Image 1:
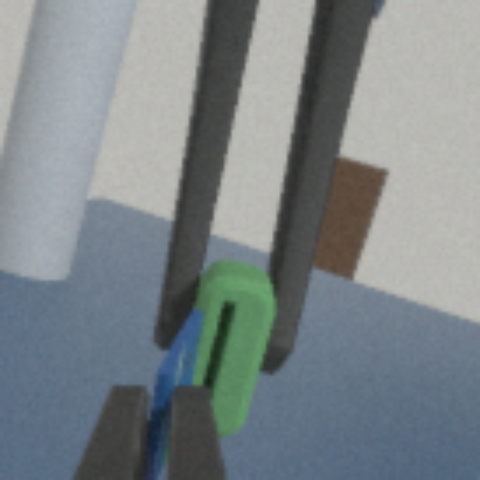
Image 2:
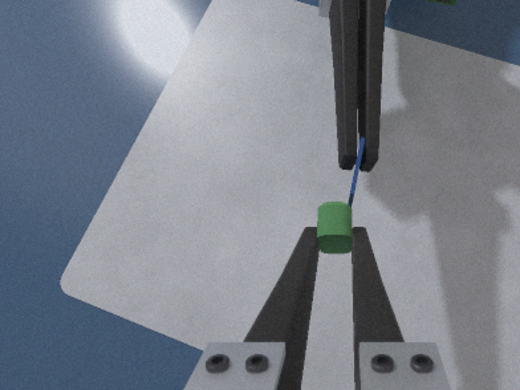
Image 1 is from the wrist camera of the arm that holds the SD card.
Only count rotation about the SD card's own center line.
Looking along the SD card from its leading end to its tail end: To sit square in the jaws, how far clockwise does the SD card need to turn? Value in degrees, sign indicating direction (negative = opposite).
8

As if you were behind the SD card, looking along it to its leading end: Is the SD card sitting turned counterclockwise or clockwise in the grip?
Clockwise

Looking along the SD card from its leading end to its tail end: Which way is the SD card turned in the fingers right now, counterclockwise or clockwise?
Counterclockwise

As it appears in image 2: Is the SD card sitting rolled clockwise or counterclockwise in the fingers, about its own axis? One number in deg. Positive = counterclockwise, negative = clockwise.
8
